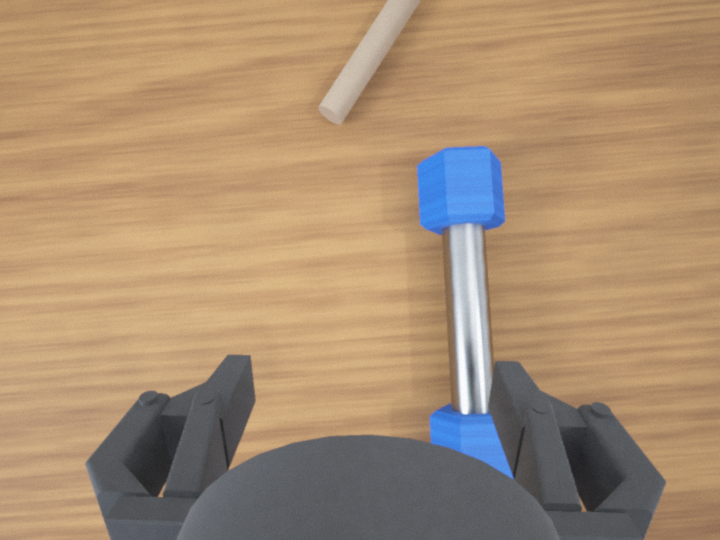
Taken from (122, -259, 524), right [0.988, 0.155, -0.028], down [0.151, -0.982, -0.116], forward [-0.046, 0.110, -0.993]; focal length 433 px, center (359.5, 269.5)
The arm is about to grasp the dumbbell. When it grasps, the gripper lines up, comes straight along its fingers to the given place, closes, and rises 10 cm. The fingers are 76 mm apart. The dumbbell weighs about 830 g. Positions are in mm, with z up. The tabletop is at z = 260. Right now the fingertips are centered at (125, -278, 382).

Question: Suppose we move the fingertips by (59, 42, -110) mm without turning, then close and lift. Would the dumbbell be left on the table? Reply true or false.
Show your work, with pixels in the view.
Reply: Open fingertips: (417, 296) and (550, 299)
Their height above the table: 12 mm
Way in: clear.
The fingers overlap it by 29 mm from their tips.
Width at the pads: 24 mm
Once gripped, the pads press on it head-on.
Weight: about 830 g
Center of mass: (468, 316)
The pads can hold that.
Answer: false

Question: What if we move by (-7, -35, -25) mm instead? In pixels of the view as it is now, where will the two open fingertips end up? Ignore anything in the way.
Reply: (237, 462) and (442, 468)

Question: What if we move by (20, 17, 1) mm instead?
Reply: (324, 335) and (562, 340)
